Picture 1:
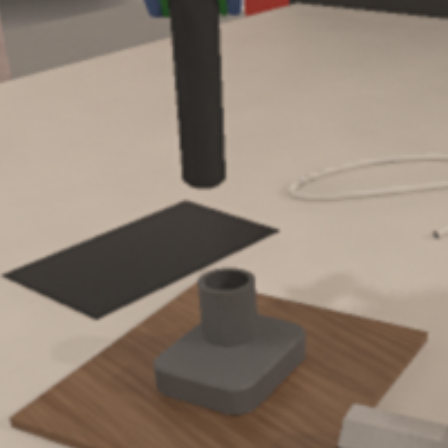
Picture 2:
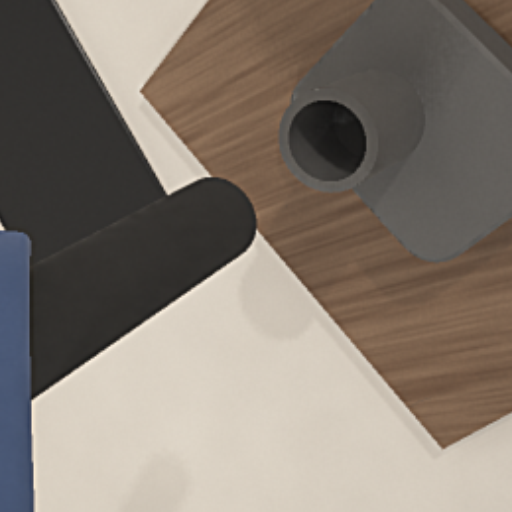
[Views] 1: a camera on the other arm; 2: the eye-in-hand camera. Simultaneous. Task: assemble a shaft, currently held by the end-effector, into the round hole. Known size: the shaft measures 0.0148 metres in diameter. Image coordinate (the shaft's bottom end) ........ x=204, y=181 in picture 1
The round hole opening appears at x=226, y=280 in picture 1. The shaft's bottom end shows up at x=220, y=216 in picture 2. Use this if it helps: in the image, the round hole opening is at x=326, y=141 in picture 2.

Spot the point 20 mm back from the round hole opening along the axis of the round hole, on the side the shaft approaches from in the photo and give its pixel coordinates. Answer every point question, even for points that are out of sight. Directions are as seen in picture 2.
x=273, y=165
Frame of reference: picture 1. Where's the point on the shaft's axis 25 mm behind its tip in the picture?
x=200, y=109
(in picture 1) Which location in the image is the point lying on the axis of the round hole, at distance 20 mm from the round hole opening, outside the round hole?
x=222, y=228
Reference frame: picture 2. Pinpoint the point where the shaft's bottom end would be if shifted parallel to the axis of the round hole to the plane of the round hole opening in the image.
x=325, y=164
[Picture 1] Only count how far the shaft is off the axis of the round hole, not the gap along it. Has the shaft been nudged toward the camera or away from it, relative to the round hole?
Toward it
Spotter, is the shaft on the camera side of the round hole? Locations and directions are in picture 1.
Yes
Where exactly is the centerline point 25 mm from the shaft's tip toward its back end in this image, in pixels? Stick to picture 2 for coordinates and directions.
x=143, y=262
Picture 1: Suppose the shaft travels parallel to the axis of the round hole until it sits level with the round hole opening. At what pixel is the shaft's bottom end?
x=213, y=281
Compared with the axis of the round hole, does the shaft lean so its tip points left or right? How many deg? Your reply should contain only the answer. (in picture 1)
1° left
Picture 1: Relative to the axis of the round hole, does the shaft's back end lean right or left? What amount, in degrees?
1° right
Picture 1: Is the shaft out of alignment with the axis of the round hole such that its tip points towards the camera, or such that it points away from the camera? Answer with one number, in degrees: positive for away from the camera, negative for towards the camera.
6
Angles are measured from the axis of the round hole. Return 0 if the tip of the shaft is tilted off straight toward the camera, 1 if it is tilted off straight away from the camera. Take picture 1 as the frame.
1
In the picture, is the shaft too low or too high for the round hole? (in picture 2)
It's too low in the picture.
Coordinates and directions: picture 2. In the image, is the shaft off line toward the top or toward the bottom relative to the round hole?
Toward the bottom
